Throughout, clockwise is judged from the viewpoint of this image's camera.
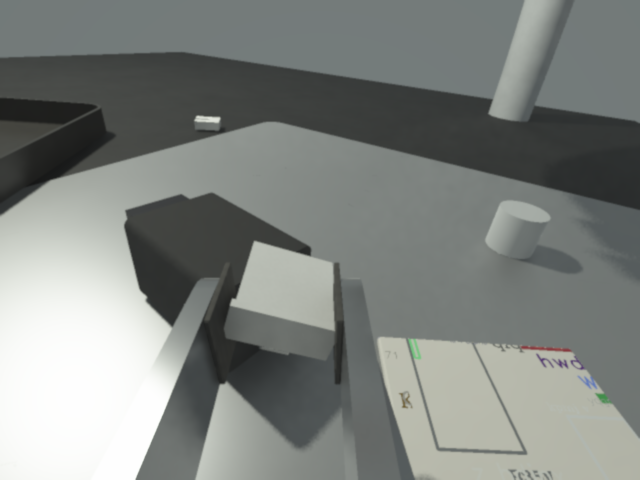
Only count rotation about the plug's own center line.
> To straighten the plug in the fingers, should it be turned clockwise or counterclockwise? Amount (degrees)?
counterclockwise, 19°
